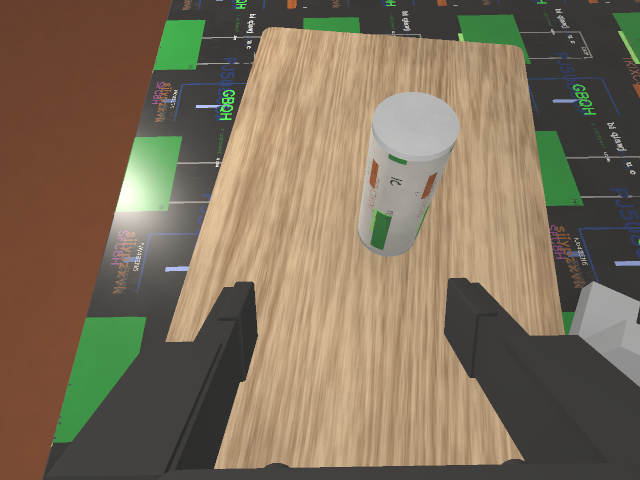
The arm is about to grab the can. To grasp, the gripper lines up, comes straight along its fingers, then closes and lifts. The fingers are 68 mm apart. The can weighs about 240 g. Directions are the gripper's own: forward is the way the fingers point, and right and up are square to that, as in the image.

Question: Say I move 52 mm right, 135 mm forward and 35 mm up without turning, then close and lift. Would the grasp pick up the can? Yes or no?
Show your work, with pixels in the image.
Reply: Open fingertips: (362, 165) and (467, 163)
Their height above the table: 110 mm
Way in: clear.
The fingers overlap it by 26 mm from their tips.
Width at the pads: 50 mm
Once gripped, the pads press on it about 10° from head-on.
Weight: about 240 g
Center of mass: (398, 186)
The pads can hold that.
Answer: Yes

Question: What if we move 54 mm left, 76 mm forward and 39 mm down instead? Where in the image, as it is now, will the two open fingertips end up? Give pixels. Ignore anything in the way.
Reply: (185, 314) and (305, 312)

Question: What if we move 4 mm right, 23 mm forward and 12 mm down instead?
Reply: (276, 310) and (437, 307)

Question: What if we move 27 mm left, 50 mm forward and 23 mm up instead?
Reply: (210, 217) and (358, 214)

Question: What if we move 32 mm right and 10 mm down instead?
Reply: (344, 332) and (530, 329)
